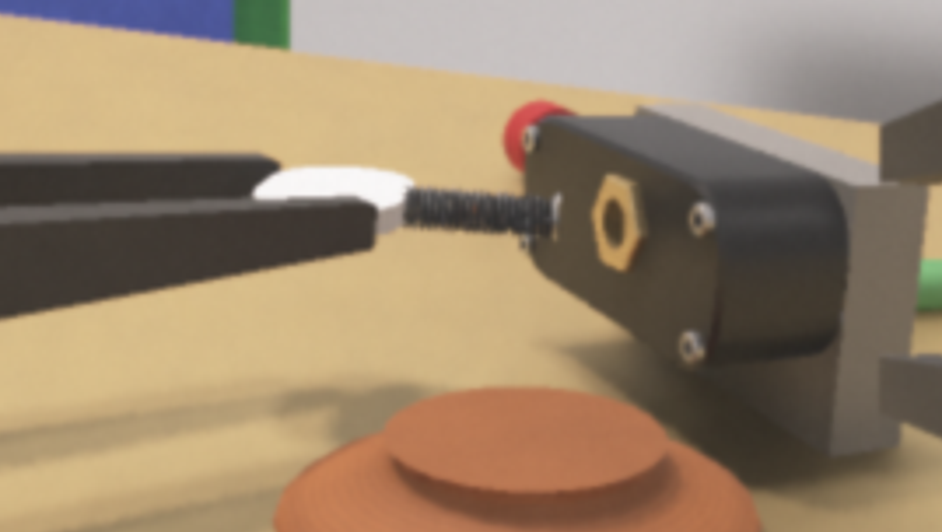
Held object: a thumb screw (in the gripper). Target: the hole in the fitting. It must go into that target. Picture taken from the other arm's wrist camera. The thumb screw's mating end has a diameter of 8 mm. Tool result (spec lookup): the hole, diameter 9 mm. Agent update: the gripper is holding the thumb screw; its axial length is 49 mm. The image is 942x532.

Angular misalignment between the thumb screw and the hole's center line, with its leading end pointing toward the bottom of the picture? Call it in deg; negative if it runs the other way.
7
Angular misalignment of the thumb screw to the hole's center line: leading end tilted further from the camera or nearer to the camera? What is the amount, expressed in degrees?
nearer, 27°
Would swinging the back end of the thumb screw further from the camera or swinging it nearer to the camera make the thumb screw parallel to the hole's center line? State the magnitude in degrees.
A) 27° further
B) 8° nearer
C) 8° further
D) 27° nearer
D
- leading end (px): (558, 218)
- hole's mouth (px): (613, 224)
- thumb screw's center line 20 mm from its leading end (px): (440, 209)
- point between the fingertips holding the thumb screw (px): (321, 198)
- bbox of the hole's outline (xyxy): [602, 197, 625, 249]
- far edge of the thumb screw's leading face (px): (559, 219)
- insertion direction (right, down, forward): [0.85, -0.06, 0.52]
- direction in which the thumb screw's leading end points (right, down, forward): [0.99, 0.07, 0.07]
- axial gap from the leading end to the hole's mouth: 9 mm
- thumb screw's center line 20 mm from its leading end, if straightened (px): (446, 224)
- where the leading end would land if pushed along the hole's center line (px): (603, 216)
